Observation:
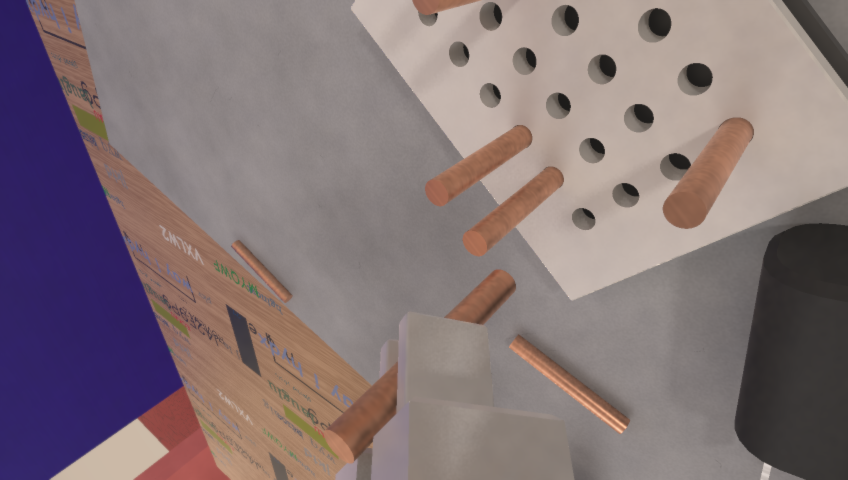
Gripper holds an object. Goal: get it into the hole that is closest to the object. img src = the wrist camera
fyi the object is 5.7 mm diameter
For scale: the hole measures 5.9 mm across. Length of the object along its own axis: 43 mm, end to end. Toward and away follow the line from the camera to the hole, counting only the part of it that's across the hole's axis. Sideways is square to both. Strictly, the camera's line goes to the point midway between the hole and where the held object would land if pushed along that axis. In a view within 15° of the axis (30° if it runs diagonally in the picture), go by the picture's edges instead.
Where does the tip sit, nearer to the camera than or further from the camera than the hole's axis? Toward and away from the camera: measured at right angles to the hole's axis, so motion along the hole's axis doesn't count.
nearer

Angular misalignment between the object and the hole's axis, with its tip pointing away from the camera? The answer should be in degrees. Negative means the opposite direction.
0

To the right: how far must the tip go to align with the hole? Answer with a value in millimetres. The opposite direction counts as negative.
2.9

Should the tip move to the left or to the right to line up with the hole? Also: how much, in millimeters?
right, 2.9 mm

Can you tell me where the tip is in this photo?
[502, 282]

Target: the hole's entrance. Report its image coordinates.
[583, 219]

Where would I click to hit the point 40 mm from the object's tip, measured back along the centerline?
[354, 430]

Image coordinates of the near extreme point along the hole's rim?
[590, 211]

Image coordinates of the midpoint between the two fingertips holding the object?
[432, 335]

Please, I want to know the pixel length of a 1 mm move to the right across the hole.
4.2

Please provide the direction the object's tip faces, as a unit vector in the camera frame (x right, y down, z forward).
[0.60, -0.46, 0.65]

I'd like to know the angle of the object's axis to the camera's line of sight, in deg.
46 degrees

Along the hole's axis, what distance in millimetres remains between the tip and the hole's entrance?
36.8 mm

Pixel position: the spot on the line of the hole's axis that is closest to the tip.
[506, 300]

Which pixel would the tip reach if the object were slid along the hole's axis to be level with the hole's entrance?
[581, 203]
